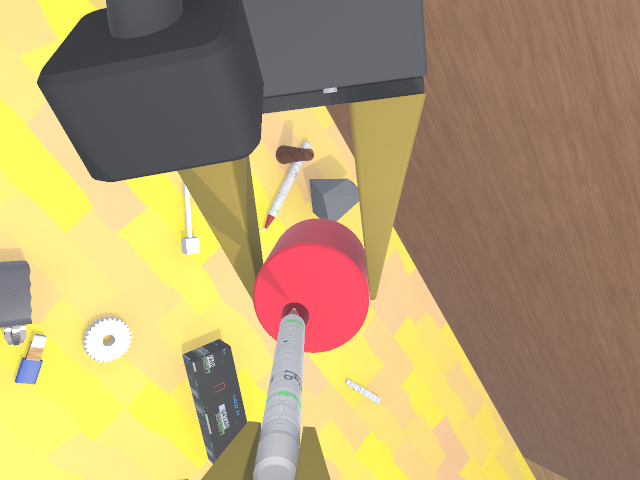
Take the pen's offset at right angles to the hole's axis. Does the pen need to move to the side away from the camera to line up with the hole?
Yes

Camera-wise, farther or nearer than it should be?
Nearer

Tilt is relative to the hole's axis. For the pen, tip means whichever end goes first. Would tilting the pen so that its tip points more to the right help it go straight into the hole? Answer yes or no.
yes

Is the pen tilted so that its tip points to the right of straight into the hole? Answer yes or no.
no

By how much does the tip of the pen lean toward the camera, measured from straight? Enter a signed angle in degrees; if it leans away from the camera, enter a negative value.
-5°

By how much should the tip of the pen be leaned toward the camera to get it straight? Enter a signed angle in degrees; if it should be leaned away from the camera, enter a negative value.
5°
